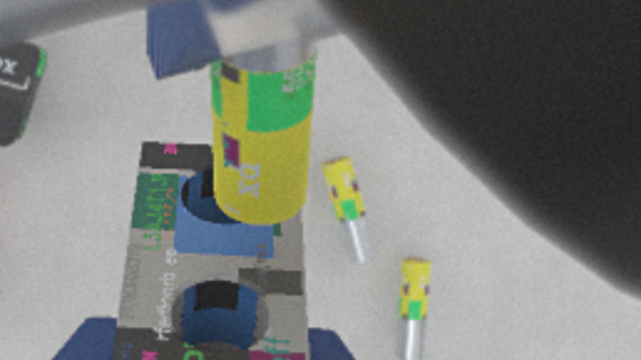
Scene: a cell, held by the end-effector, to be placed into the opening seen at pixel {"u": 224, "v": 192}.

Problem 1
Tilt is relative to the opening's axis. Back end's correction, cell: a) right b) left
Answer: a
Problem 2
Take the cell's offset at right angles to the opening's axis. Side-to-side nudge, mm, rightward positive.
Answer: -5.8 mm
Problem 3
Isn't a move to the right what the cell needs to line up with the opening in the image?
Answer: No
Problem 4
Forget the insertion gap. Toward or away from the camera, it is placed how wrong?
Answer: Too much toward the camera
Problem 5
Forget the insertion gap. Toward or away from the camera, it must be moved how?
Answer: Away from the camera
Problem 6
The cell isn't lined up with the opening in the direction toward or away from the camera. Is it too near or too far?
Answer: Too near
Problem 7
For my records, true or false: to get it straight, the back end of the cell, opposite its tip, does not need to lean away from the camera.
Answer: False
